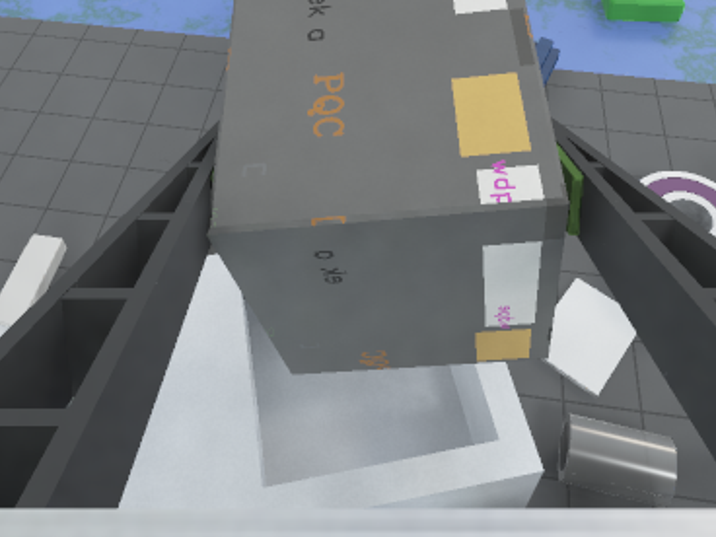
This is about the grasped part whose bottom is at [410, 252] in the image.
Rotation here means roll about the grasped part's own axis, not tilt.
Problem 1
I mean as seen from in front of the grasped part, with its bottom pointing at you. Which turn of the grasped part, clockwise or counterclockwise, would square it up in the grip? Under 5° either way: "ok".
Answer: ok

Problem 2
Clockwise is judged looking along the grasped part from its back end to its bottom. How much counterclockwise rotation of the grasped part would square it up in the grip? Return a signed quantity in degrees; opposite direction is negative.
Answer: 0

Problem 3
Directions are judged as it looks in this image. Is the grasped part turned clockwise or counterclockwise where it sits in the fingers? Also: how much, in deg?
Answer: 0°
